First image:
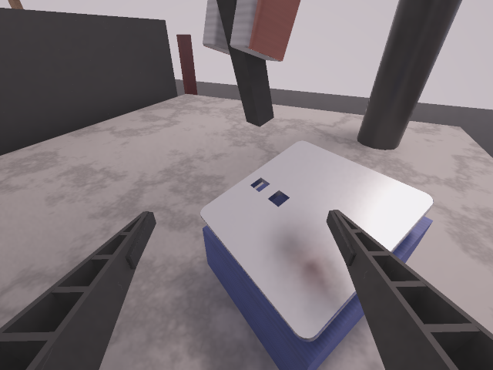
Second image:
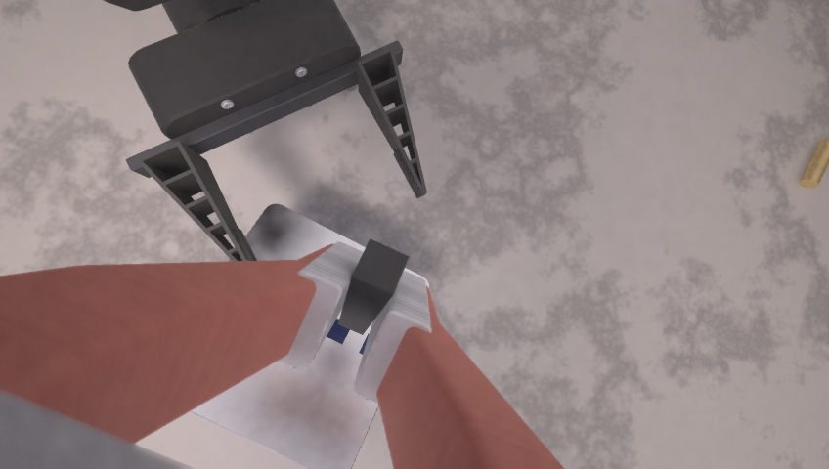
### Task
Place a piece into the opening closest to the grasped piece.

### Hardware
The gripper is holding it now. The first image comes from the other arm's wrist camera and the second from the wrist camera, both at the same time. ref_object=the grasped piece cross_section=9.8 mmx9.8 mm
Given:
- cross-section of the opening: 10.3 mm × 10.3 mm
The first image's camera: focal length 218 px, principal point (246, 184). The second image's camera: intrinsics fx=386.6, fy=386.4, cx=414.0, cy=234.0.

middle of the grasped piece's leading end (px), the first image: (260, 120)
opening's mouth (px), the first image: (278, 198)
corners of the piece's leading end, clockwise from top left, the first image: (246, 122), (260, 113), (274, 117), (259, 127)
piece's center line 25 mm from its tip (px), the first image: (249, 66)
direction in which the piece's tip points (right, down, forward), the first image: [0.22, 0.69, 0.69]
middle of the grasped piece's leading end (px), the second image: (355, 317)
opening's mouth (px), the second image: (337, 330)
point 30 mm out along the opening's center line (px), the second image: (341, 319)
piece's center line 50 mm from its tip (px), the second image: (373, 281)
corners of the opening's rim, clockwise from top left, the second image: (333, 316), (352, 325), (342, 344), (323, 335)
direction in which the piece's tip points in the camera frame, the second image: [-0.23, 0.37, 0.90]
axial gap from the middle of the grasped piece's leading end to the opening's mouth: 55 mm
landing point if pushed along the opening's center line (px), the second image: (345, 337)
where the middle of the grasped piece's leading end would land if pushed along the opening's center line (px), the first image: (274, 193)
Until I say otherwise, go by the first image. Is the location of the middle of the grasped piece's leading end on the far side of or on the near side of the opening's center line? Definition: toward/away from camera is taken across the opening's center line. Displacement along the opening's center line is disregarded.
far side
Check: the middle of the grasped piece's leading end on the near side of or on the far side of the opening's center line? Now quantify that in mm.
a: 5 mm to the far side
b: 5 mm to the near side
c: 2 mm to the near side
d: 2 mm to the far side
a
